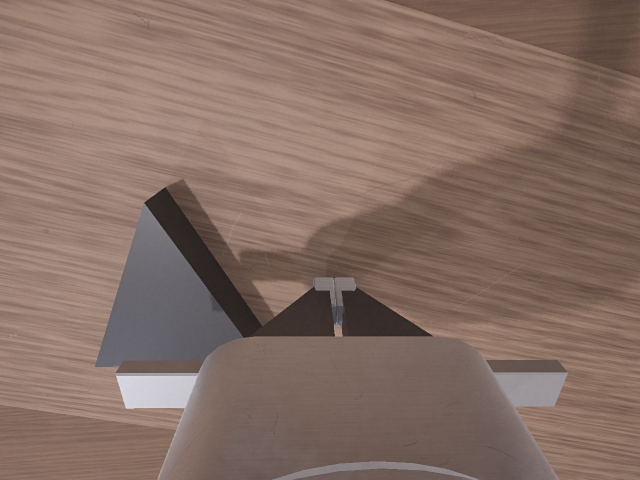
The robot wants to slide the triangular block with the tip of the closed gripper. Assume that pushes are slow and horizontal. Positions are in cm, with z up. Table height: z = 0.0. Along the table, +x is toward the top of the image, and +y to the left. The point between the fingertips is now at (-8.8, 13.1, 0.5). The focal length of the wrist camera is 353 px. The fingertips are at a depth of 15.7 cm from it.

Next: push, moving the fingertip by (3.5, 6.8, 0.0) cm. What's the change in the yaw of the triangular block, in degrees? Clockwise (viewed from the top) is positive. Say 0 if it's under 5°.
-22

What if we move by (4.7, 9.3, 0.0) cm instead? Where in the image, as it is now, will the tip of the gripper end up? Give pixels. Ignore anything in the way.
(94, 183)

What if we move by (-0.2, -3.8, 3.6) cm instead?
(445, 344)
